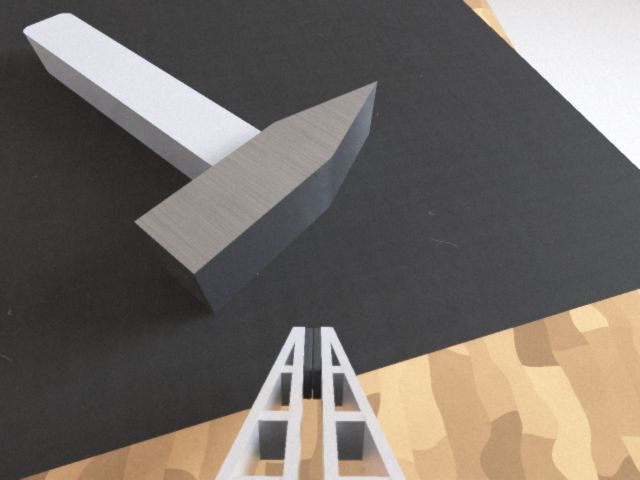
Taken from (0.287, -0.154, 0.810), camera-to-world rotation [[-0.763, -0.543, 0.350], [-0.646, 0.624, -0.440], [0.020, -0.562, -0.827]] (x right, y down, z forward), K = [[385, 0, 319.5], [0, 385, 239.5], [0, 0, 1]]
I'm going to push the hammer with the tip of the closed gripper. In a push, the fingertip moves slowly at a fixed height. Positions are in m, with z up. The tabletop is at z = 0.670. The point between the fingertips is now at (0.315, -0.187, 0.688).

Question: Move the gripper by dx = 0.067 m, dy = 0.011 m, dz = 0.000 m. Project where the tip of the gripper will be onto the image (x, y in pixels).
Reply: (156, 248)

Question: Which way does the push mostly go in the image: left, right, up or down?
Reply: left

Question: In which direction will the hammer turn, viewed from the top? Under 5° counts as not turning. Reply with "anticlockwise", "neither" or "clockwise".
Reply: clockwise

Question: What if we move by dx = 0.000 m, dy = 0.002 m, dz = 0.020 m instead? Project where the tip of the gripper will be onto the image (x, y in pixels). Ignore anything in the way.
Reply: (308, 321)
